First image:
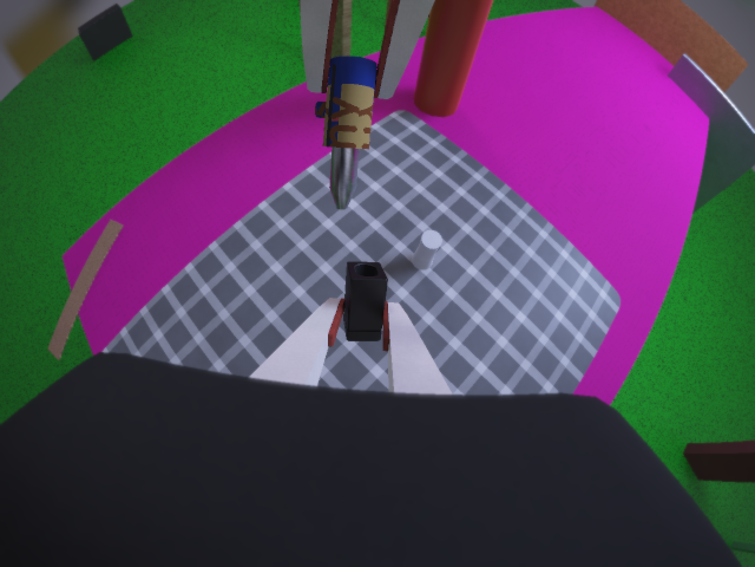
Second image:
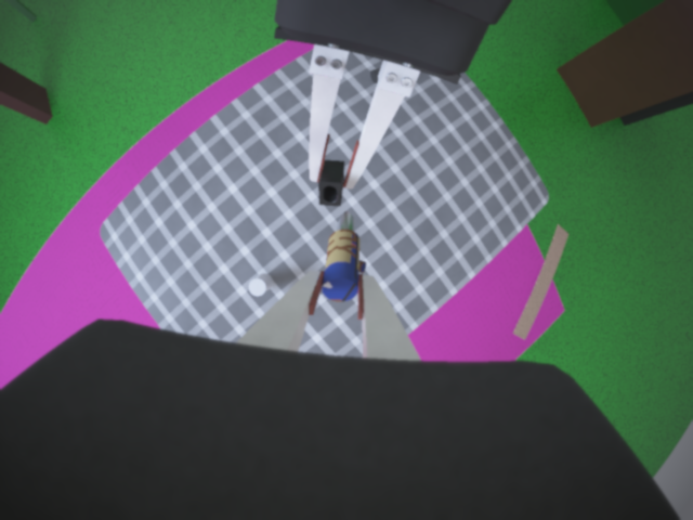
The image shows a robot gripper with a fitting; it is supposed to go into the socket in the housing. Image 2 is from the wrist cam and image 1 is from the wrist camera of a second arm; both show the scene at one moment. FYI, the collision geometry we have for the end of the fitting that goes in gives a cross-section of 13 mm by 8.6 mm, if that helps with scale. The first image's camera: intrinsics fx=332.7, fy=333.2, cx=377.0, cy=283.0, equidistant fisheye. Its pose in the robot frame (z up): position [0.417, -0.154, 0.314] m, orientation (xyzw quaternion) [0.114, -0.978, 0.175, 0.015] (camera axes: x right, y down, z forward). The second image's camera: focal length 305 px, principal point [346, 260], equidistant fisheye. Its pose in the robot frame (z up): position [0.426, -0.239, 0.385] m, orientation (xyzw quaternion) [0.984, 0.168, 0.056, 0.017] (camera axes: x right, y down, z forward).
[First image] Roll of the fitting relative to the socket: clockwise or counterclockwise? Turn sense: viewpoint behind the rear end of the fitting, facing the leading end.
clockwise
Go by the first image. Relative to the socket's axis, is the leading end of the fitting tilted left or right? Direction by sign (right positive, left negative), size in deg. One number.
+0.5
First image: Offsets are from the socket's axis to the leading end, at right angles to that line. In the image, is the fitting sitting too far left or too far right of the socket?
Left
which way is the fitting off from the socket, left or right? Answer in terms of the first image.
left
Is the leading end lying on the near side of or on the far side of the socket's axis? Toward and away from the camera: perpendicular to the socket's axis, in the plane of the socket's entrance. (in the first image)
near side
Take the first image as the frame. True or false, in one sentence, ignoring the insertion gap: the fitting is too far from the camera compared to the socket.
False, it is not too far from the camera.
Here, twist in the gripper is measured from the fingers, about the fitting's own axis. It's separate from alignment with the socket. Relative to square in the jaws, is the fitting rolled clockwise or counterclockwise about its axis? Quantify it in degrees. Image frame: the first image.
clockwise, 18.7 deg
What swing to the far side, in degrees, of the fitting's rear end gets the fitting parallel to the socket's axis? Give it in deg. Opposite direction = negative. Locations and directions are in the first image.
+0.1
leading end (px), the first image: [341, 208]
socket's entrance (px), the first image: [366, 269]
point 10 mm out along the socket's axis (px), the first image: [368, 246]
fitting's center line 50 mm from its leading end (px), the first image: [352, 71]
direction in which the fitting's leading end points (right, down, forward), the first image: [-0.09, 0.91, 0.40]
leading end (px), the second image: [346, 214]
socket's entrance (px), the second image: [329, 194]
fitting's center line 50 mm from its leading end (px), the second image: [340, 284]
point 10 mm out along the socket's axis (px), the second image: [328, 204]
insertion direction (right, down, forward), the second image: [0.06, -0.74, 0.66]
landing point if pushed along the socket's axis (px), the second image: [349, 188]
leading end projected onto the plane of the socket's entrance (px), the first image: [337, 274]
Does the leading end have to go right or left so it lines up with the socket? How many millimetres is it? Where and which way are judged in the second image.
left, 11.7 mm
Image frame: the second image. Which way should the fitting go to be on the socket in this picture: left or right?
left
